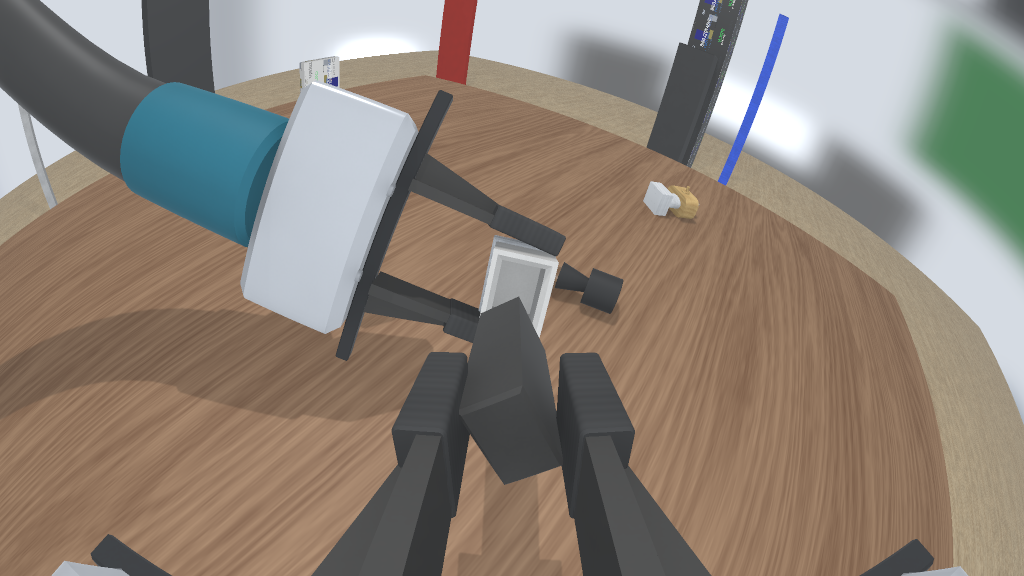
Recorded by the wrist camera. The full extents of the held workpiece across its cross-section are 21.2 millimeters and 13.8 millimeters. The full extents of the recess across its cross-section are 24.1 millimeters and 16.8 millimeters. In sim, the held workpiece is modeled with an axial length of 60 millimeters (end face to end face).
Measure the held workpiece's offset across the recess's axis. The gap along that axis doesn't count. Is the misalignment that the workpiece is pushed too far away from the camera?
Yes

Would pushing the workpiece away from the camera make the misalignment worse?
Yes

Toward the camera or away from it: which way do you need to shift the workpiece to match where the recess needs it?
Toward

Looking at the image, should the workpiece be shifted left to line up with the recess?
No

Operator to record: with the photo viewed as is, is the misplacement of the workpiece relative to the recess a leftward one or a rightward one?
Leftward

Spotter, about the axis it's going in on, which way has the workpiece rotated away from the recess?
Counterclockwise

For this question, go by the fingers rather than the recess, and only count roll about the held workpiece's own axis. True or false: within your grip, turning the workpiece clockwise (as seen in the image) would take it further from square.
False

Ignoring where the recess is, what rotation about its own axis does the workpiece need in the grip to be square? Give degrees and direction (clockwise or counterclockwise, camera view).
25° clockwise

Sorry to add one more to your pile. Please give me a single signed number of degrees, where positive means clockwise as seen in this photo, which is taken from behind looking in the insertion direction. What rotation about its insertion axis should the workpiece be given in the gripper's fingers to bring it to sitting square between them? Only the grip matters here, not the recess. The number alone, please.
25
